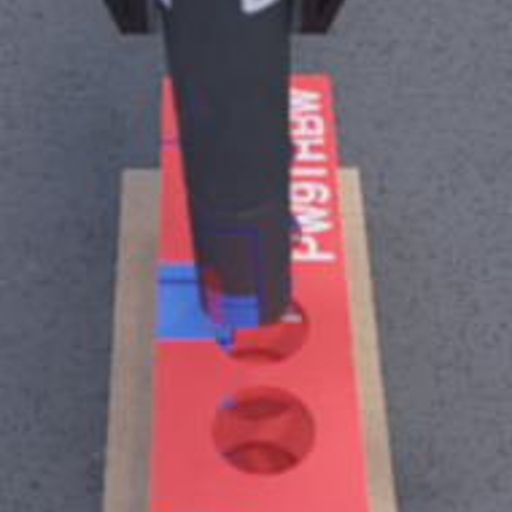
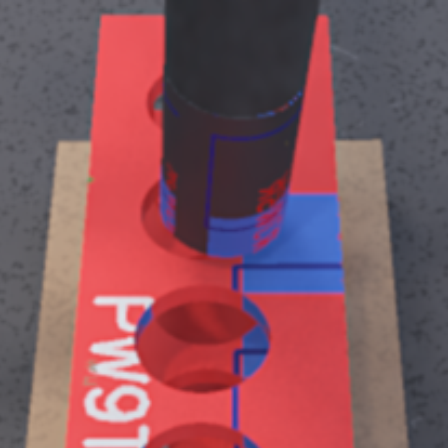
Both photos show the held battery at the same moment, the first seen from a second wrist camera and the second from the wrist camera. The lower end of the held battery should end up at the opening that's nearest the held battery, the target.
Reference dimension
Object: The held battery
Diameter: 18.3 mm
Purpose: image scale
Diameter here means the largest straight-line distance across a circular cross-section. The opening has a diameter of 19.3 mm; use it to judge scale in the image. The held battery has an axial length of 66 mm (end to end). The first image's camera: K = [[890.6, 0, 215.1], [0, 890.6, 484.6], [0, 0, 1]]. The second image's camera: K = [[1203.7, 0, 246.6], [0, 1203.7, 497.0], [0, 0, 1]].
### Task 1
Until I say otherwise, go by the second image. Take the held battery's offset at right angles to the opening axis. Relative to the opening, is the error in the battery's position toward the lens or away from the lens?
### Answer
Toward the lens
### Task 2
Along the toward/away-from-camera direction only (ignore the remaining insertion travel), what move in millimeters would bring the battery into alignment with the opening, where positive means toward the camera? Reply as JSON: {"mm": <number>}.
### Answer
{"mm": -4}
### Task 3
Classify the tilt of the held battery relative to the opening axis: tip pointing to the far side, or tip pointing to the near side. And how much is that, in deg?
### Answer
far side, 5 deg
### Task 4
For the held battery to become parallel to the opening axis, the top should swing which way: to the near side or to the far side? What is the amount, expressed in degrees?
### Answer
far side, 5 deg
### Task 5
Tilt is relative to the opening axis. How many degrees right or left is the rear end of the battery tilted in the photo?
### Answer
4° right.
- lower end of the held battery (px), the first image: (245, 295)
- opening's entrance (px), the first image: (259, 324)
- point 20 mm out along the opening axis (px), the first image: (264, 253)
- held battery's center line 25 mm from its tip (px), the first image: (238, 190)
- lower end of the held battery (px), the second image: (222, 208)
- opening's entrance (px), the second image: (204, 211)
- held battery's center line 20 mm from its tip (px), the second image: (232, 107)
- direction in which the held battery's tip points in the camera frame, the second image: [-0.08, 0.44, 0.89]
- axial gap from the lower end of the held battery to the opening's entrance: 4 mm
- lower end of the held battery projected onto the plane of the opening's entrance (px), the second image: (223, 229)
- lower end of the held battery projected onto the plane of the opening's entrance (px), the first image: (245, 309)
